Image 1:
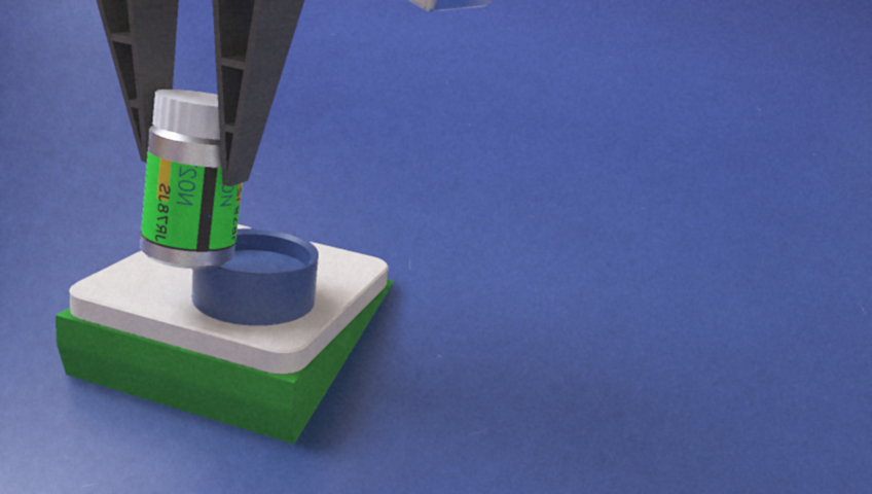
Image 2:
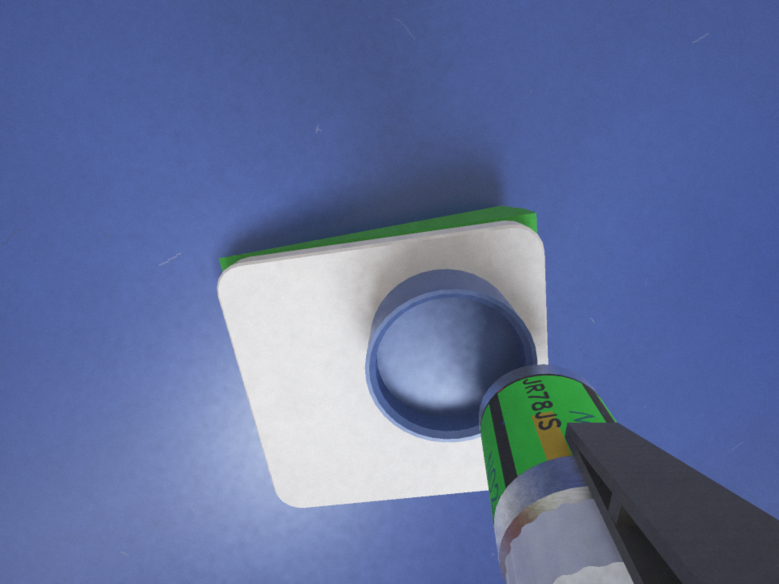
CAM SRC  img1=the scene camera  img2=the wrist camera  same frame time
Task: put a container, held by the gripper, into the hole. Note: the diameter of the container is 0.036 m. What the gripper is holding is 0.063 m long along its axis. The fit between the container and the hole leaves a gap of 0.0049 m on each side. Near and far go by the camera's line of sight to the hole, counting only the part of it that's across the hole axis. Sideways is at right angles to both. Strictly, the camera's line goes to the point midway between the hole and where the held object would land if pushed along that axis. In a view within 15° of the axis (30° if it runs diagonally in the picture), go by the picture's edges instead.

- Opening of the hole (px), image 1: (256,249)
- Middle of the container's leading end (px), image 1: (187,255)
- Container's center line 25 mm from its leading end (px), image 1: (193,194)
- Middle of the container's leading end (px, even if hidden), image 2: (537,413)
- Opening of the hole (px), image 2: (450,370)
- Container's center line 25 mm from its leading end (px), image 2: (560,472)
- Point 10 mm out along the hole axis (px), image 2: (454,388)
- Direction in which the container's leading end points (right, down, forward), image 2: [0.12, -0.30, 0.95]
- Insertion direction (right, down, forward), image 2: [0.03, -0.31, 0.95]
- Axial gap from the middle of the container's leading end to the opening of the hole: 0.17 cm
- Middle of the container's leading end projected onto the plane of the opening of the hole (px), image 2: (536,410)
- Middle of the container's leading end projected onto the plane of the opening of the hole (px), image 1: (187,259)
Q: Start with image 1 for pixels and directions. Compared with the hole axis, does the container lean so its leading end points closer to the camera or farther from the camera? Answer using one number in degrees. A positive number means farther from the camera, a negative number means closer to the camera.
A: -4.1
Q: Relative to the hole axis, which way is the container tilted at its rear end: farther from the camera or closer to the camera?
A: Farther
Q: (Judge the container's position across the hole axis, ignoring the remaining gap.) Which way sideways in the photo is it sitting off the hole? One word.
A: left
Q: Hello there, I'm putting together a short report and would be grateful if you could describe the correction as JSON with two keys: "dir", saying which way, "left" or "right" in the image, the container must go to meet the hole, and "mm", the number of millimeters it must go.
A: {"dir": "right", "mm": 27.5}
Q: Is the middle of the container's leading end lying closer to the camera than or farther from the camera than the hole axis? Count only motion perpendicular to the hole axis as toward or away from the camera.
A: Closer
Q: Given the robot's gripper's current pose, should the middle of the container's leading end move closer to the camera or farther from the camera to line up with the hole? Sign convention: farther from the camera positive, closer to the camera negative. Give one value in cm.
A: 1.30
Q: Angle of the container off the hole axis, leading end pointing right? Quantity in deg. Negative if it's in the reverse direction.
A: -3.8
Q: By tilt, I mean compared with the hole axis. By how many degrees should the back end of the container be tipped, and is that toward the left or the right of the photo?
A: 3.8°, toward the left.
